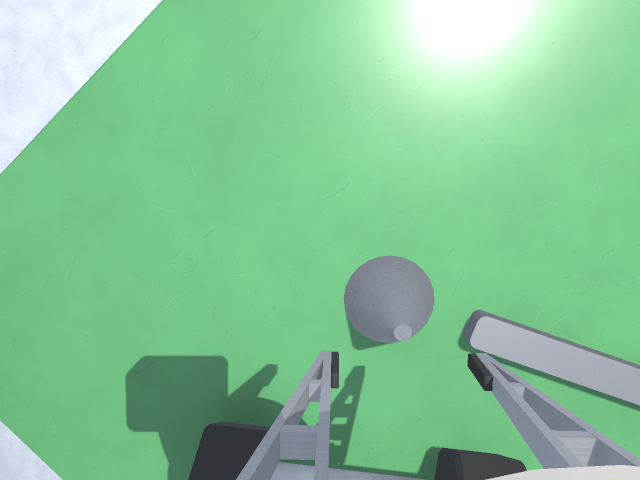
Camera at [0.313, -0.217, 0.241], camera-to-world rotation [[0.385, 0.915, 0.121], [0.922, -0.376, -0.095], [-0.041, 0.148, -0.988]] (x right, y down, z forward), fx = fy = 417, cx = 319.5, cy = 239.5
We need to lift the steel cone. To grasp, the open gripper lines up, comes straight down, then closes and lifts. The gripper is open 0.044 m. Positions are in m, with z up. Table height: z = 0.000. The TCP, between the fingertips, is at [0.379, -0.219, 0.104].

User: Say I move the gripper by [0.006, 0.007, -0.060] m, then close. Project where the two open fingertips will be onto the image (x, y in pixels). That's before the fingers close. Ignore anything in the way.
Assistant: [357, 311] and [448, 312]

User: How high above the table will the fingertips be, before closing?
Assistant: 0.044 m

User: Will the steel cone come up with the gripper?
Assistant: No.

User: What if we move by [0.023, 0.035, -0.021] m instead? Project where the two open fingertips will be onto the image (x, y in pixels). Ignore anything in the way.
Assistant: [443, 355] and [556, 357]

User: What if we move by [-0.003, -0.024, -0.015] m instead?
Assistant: [277, 356] and [392, 358]

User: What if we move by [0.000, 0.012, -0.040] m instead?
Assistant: [362, 308] and [464, 309]

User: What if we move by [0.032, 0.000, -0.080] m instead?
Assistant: [360, 346] and [441, 347]

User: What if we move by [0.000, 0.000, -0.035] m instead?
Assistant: [338, 322] and [441, 323]

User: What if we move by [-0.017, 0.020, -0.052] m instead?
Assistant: [365, 261] and [461, 262]

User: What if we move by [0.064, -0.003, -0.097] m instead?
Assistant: [374, 385] and [449, 386]

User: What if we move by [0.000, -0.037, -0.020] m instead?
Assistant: [253, 369] and [362, 370]
